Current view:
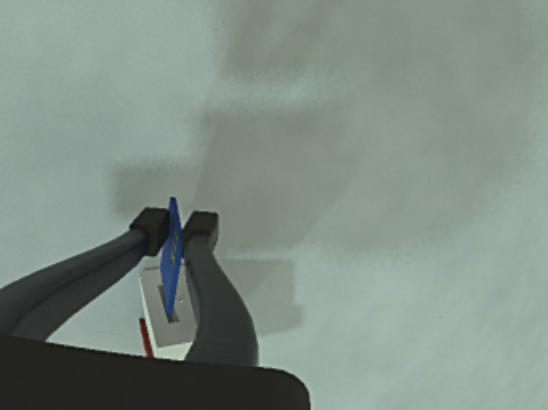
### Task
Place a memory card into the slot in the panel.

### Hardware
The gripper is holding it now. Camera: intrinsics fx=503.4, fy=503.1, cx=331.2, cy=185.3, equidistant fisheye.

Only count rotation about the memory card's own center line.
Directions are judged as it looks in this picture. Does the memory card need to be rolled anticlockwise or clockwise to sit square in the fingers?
Clockwise
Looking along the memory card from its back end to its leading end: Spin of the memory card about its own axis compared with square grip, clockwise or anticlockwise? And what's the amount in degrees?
Anticlockwise, 18.3°
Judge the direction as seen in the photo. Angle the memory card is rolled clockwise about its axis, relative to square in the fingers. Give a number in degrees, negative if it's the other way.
-18.3
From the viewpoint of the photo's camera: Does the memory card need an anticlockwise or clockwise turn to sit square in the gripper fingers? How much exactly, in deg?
Clockwise, 18.3°
